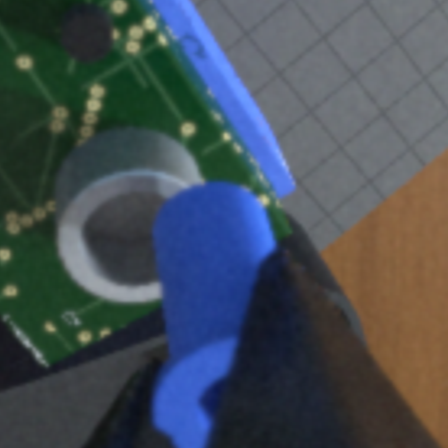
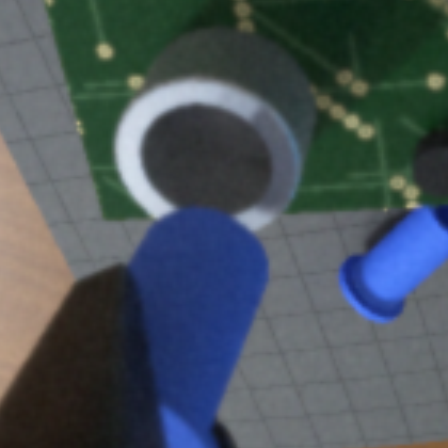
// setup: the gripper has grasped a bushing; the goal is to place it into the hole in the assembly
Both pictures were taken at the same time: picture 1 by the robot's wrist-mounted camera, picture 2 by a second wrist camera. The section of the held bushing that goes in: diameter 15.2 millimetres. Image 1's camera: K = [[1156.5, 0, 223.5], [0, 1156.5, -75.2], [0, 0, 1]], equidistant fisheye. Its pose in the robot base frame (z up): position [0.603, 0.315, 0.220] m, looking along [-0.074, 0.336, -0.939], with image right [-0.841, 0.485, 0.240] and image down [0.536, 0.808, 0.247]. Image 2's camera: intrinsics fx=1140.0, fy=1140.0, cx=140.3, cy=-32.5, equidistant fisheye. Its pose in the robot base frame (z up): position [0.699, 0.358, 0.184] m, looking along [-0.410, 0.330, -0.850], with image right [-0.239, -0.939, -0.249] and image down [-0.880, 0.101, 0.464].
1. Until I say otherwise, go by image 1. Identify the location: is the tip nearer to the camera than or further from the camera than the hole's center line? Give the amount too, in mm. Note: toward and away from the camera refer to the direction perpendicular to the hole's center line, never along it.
Nearer, 2.6 mm
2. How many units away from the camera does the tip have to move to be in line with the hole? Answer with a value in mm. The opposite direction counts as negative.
2.6
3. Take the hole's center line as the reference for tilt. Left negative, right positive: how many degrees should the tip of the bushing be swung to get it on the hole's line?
-2.3°
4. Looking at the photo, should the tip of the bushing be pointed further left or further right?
It should be pointed further left.
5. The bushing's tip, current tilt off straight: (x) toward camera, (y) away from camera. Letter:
x
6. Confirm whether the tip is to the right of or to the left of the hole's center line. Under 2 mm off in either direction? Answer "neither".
Right
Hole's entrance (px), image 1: [136, 240]
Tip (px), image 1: [210, 229]
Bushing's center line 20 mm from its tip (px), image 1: [231, 325]
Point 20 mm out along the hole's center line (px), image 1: [152, 327]
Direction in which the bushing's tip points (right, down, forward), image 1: [-0.13, -0.34, 0.93]
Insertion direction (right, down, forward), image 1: [-0.16, -0.29, 0.94]
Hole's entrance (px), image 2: [205, 162]
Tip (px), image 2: [204, 263]
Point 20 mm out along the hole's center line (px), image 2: [160, 267]
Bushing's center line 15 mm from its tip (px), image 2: [166, 342]
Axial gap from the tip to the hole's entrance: 5.5 mm
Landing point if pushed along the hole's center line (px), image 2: [214, 235]
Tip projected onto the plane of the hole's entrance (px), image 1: [204, 208]
